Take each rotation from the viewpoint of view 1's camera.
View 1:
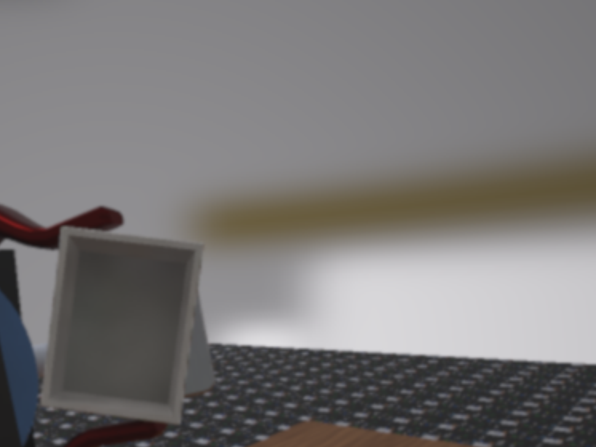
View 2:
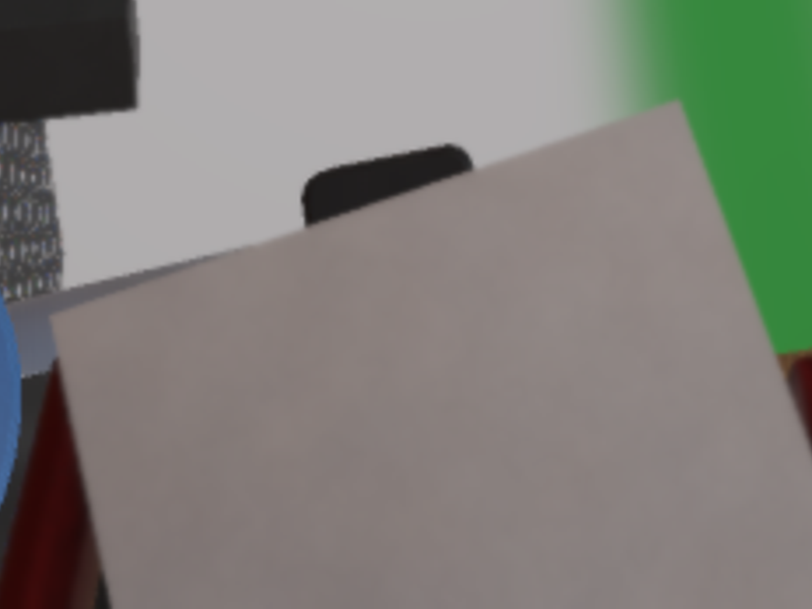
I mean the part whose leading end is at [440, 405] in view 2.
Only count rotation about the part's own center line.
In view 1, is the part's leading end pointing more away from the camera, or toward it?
toward

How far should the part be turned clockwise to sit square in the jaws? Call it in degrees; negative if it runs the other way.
-19.5

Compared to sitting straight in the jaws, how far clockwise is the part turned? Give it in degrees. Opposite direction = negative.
+19.5
